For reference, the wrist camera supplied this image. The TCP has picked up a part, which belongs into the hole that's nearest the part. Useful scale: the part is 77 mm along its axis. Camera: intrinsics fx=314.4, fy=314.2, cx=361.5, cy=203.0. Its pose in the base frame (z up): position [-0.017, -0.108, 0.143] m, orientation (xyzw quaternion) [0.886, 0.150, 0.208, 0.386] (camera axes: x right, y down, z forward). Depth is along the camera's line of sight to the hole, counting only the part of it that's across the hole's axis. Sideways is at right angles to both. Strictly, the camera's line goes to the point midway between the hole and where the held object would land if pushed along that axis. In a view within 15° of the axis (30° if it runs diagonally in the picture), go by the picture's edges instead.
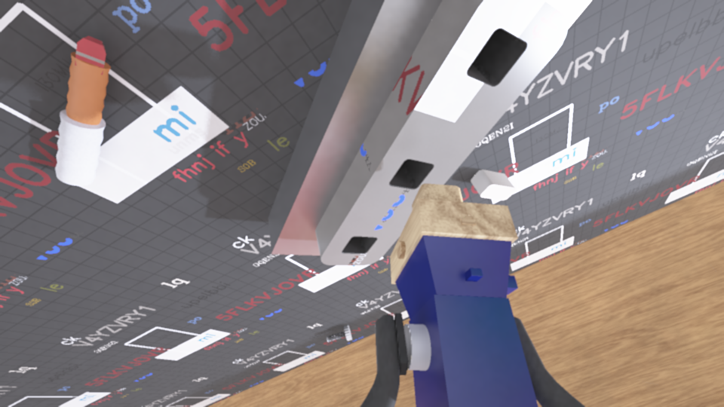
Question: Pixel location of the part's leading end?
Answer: x=434, y=196
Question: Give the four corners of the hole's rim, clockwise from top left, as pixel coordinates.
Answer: x=406, y=158, x=435, y=165, x=415, y=189, x=388, y=185
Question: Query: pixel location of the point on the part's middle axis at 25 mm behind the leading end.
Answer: x=443, y=250
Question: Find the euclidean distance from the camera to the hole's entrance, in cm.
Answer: 14.8 cm
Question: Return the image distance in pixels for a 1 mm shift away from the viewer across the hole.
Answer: 1.4
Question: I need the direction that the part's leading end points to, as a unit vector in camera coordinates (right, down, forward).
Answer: [0.00, -0.82, 0.58]
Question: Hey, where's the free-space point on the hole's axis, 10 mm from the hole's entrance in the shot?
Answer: x=419, y=190
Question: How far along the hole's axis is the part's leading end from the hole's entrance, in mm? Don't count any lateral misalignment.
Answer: 18.6 mm
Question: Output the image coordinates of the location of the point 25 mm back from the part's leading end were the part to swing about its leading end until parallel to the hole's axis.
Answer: x=461, y=246
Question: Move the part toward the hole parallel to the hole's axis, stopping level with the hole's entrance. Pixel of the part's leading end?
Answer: x=418, y=165
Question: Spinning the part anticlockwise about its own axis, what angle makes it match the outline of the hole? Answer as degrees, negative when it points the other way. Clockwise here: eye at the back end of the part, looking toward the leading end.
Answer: -19
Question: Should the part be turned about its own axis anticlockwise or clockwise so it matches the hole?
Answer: clockwise
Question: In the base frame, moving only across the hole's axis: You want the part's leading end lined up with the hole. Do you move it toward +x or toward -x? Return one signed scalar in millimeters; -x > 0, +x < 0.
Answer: +0.1
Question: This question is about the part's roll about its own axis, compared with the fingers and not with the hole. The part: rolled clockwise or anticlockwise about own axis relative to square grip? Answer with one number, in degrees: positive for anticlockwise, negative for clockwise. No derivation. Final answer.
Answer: -8
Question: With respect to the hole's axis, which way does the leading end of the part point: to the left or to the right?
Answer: right
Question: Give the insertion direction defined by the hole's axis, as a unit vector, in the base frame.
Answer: [0.00, 0.00, -1.00]
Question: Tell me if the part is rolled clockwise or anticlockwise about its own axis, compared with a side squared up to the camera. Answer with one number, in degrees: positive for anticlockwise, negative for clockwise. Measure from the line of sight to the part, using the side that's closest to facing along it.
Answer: -24
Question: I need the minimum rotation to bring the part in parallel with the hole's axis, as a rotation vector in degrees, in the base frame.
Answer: [-10, 11, 0]
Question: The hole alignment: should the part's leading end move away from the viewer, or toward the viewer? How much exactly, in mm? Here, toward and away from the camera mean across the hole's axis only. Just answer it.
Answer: away, 3.6 mm
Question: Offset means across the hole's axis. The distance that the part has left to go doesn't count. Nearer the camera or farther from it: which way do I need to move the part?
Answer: Farther from it.
